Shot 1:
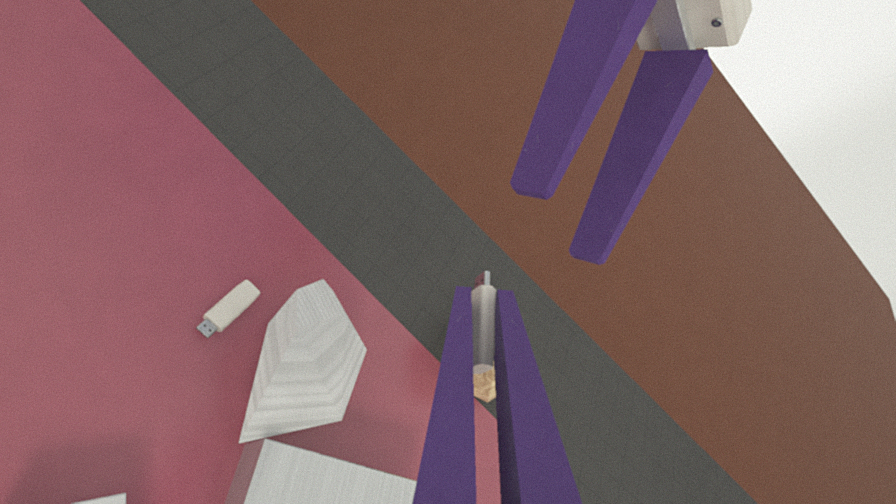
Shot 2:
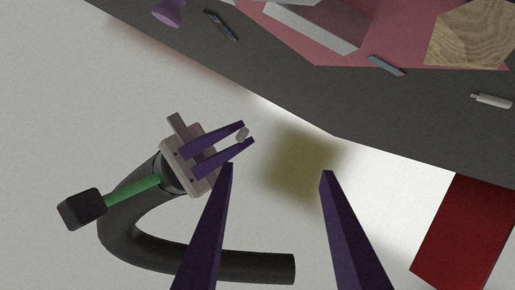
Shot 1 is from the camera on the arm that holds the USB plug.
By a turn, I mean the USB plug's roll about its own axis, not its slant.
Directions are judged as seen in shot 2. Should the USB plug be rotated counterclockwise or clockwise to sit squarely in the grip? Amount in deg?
clockwise, 26°

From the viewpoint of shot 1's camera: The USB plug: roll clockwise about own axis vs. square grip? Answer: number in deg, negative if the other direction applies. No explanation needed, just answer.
26

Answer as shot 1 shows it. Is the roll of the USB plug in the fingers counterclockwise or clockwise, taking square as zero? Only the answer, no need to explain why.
clockwise

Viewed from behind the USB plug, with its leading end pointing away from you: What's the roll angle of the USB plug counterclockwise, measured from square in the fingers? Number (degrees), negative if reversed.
-26
